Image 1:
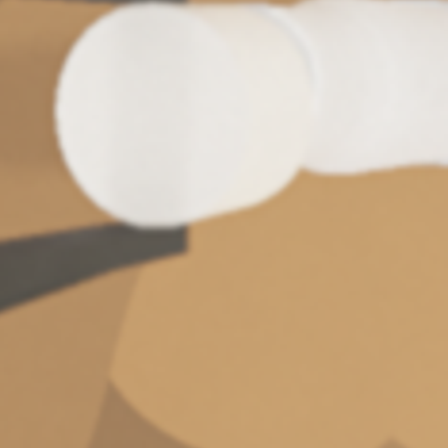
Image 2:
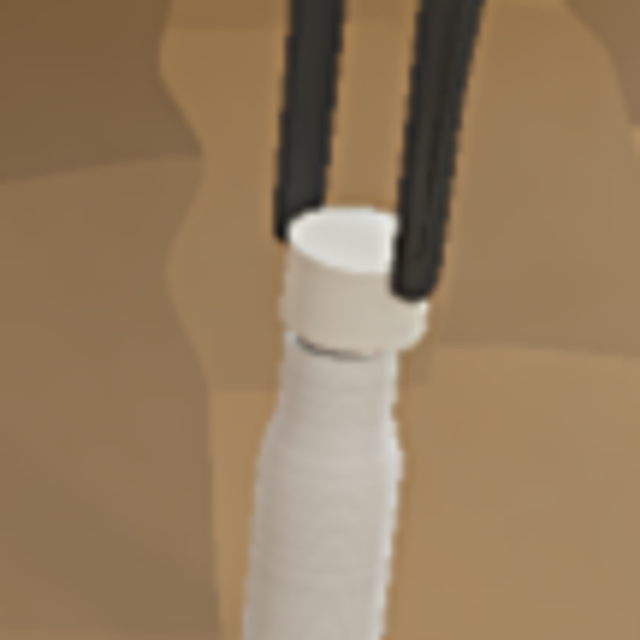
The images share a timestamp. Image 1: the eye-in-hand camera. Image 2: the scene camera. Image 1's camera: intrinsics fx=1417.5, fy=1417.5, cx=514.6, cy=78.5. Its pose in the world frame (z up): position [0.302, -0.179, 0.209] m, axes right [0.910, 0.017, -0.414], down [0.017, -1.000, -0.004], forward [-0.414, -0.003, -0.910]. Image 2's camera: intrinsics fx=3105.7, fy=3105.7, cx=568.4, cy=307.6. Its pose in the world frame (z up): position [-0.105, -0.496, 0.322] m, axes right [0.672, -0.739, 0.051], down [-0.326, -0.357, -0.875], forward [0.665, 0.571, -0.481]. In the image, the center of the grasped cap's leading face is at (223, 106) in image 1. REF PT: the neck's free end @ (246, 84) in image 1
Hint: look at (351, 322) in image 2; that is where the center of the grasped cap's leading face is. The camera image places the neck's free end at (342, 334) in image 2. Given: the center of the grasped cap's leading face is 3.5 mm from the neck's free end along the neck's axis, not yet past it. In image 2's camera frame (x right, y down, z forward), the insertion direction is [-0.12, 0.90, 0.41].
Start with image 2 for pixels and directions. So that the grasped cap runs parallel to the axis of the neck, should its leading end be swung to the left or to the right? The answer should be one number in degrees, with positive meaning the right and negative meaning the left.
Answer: 2
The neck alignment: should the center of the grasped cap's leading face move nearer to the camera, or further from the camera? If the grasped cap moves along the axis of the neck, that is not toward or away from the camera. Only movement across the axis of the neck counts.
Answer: further
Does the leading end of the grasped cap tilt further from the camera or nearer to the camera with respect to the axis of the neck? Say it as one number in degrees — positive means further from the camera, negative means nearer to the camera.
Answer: 2
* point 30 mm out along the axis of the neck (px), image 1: (91, 86)
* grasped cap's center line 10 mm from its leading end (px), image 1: (176, 112)
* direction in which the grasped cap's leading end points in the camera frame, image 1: [0.32, -0.05, 0.95]
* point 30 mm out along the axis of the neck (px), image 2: (360, 164)
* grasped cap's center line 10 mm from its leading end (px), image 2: (359, 267)
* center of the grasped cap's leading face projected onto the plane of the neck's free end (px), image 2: (349, 341)
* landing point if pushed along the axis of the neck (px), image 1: (238, 105)
